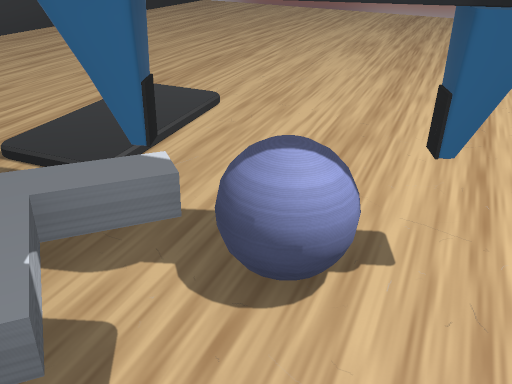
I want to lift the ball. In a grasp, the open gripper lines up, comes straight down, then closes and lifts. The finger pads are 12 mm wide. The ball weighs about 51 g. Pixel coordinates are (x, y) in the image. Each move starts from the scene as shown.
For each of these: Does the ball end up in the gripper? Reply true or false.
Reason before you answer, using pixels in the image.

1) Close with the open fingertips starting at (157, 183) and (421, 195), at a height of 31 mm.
Way in: clear.
The fingers overlap it by 24 mm from their tips.
Width at the pads: 53 mm
Once gripped, the pads press on it about 10° from head-on.
Weight: about 51 g
Center of mass: (287, 207), 8 mm horizontally from the middle of where it's gripped
The pads can hold that.
Answer: true

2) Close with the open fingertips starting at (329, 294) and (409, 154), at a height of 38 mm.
Way in: clear.
Between the pads: nothing. They close 4 mm to the side of it.
Answer: false
